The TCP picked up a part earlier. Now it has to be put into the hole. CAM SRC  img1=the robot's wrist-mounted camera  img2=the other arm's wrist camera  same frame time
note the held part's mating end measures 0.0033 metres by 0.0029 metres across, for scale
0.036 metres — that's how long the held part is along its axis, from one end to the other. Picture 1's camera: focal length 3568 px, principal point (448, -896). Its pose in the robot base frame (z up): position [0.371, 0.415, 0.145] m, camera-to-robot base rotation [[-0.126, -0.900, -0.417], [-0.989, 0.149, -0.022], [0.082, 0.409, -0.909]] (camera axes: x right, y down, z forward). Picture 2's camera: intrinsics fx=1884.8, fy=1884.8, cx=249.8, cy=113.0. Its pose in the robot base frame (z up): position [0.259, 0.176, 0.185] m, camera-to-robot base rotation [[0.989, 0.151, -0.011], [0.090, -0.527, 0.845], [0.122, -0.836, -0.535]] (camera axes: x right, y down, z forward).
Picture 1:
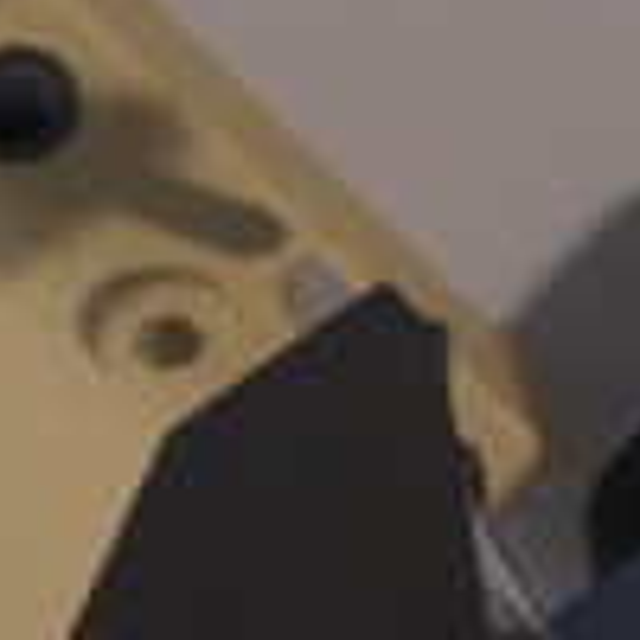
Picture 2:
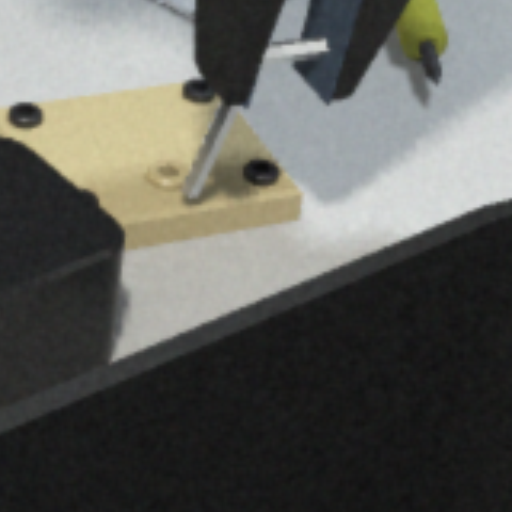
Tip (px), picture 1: (305, 281)
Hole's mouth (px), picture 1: (166, 345)
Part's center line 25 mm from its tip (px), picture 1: (468, 558)
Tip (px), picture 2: (189, 190)
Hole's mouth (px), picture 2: (168, 170)
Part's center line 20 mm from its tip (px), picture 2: (225, 114)
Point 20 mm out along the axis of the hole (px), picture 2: (180, 68)
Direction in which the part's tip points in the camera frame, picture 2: [-0.30, 0.62, 0.73]
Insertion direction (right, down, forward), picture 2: [-0.12, 0.84, 0.53]
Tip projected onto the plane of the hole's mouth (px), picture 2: (188, 199)
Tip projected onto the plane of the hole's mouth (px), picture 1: (303, 255)
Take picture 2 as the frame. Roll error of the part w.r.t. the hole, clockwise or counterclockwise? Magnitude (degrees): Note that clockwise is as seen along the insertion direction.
Unclear from this view: probably between 11° clockwise and 19° counterclockwise. A closer look or another angle would help.
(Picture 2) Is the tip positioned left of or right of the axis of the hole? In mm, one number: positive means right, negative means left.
3.9
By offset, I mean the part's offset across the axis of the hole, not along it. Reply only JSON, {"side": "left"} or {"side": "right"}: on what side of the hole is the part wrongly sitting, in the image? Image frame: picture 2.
{"side": "right"}
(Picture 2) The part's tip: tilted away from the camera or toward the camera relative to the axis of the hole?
Away
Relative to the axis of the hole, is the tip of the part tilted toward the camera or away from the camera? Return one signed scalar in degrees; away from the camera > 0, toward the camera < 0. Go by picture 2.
16
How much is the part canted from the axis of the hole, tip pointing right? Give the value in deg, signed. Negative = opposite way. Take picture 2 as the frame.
-11
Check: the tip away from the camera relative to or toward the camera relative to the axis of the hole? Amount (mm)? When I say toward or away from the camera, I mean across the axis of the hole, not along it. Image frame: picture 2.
Toward, 7.7 mm
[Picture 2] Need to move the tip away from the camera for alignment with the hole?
Yes
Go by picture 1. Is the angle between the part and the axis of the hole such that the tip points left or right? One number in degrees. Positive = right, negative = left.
-14
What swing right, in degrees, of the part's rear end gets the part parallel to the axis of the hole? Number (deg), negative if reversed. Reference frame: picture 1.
-14
